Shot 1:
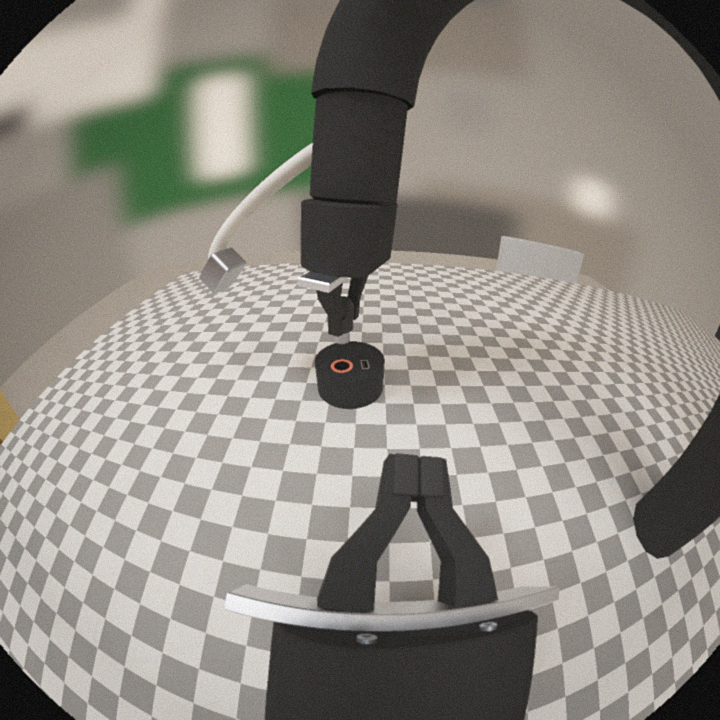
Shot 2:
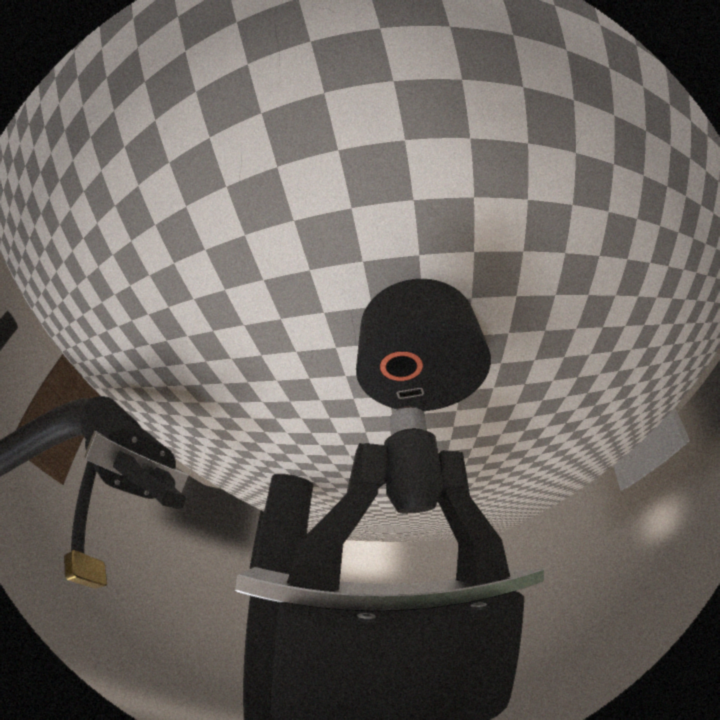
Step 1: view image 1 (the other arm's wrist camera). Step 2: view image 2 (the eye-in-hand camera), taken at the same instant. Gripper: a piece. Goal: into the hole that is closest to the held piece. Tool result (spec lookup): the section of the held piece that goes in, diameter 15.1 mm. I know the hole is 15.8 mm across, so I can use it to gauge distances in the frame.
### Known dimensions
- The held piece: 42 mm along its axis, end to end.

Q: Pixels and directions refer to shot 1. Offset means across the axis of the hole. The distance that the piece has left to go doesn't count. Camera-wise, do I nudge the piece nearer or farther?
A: nearer

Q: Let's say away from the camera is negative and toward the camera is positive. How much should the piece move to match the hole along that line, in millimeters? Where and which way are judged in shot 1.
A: +1.4 mm

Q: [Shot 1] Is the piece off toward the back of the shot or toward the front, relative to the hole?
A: Toward the back

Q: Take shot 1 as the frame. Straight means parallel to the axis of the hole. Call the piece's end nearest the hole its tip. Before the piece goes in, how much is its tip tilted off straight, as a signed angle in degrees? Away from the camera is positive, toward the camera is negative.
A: -3°
